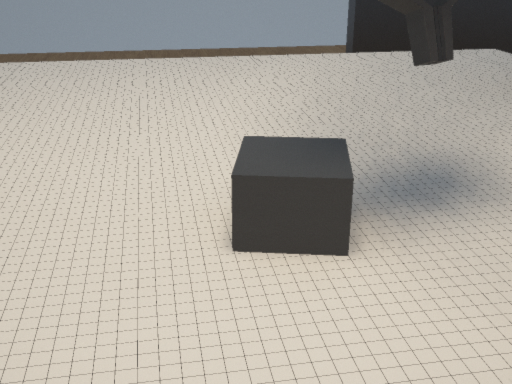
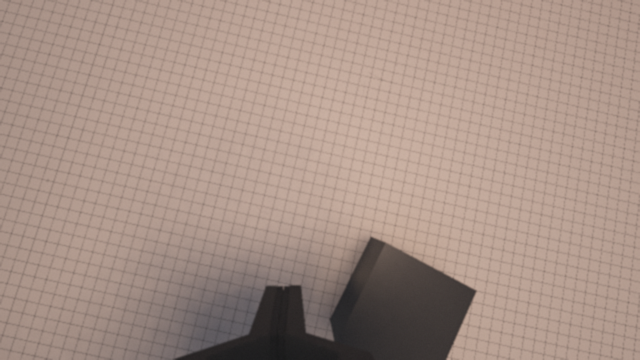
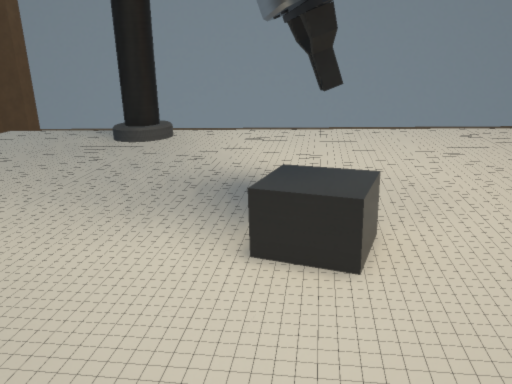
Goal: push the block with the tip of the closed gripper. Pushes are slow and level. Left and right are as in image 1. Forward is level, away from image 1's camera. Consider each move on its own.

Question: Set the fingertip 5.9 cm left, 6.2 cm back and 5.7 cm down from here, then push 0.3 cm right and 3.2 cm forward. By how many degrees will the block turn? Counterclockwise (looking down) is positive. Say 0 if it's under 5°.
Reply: 16

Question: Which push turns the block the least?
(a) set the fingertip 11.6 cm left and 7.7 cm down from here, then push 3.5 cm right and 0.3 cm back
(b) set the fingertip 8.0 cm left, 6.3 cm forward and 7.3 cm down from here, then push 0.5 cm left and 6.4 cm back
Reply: (a)

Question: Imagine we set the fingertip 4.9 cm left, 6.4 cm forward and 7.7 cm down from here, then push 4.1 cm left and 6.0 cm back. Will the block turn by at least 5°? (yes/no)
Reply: yes

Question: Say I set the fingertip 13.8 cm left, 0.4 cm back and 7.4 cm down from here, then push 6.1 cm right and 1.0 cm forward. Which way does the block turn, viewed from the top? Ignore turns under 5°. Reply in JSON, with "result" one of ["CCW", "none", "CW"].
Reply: {"result": "CW"}

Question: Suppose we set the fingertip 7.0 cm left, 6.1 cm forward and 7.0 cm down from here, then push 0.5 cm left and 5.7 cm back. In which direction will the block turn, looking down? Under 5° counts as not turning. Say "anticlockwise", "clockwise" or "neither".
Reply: anticlockwise

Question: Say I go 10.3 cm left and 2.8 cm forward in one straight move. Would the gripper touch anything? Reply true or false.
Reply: false
